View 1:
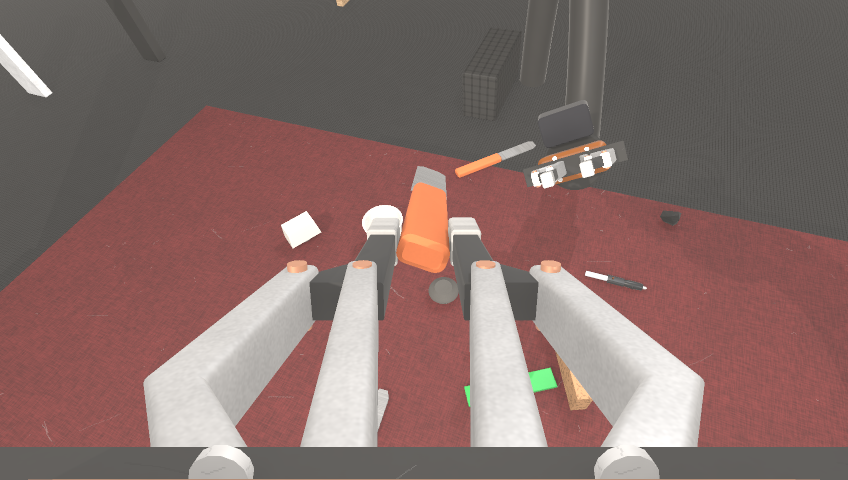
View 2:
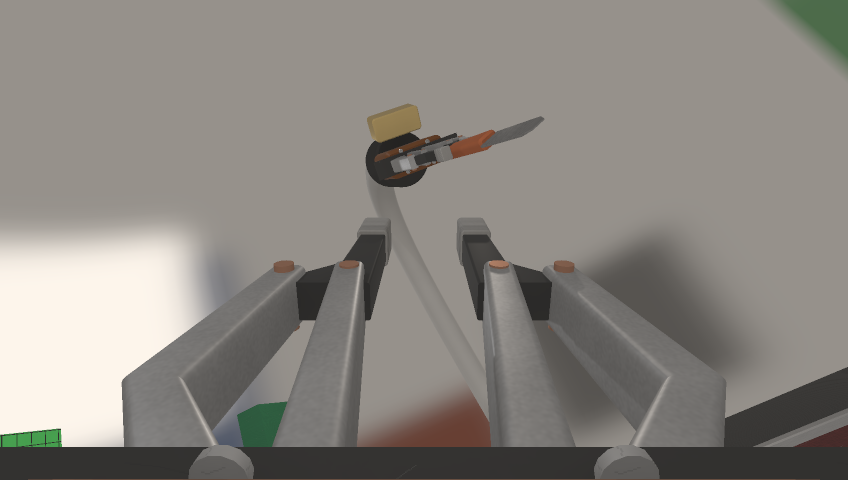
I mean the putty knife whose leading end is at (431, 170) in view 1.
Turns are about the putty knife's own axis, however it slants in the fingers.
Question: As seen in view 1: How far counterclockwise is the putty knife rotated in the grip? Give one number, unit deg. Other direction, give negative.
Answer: -19
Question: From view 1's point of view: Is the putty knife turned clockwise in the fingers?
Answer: yes
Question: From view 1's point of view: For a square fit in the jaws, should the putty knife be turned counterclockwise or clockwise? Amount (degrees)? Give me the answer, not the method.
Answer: counterclockwise, 19°
